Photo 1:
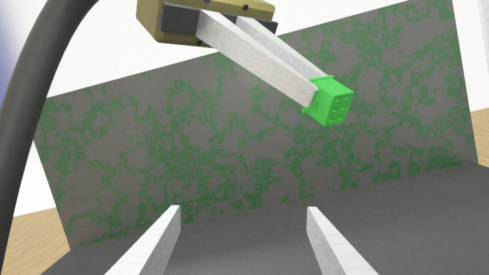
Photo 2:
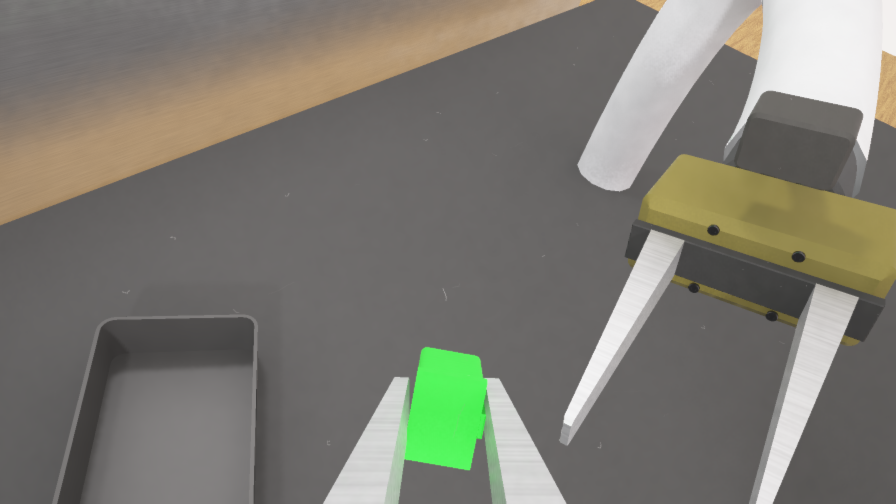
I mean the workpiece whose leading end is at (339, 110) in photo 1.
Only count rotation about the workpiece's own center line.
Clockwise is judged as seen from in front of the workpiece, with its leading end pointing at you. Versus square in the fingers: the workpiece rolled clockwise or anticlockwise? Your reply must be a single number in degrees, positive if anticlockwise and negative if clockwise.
10
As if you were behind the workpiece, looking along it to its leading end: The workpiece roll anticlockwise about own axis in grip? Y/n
no
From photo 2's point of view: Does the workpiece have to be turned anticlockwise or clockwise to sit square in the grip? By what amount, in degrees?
10° anticlockwise
